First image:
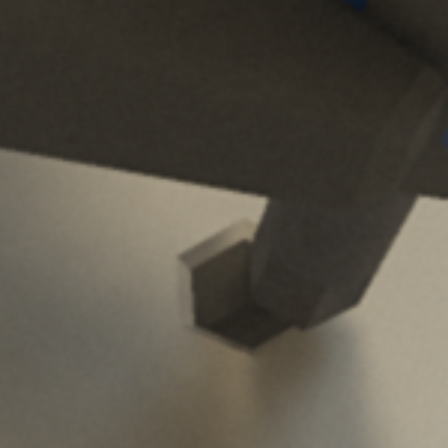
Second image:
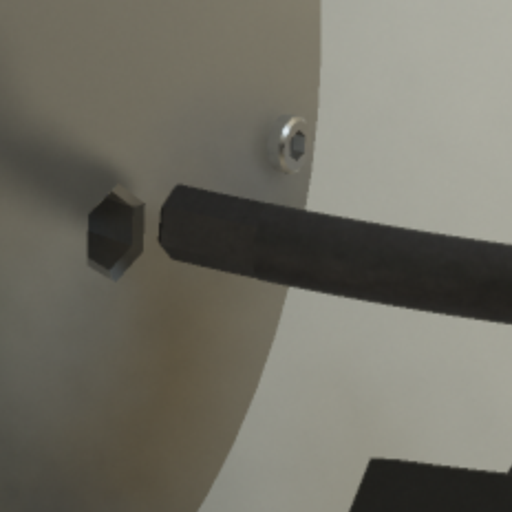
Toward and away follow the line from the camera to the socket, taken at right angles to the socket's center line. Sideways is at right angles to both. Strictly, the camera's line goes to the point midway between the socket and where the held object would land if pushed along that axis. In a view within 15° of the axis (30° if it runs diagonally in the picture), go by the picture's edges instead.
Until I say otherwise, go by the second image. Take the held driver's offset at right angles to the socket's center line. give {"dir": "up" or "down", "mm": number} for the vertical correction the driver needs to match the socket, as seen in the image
{"dir": "down", "mm": 2.9}

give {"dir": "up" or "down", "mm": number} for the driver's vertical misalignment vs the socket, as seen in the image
{"dir": "up", "mm": 2.9}

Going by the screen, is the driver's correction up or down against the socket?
The correction is down on the screen.

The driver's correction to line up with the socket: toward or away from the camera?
Toward

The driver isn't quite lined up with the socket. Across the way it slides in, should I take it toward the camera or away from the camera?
toward

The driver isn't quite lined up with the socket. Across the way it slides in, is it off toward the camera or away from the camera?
away

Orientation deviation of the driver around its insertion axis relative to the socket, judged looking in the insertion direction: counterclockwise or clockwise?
clockwise

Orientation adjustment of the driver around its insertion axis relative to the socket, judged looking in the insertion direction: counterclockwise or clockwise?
counterclockwise

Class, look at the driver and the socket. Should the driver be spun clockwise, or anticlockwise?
anticlockwise

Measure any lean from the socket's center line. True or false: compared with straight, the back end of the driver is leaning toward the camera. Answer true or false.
false

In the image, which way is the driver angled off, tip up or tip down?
Tip down

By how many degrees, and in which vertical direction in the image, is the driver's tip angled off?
4° down
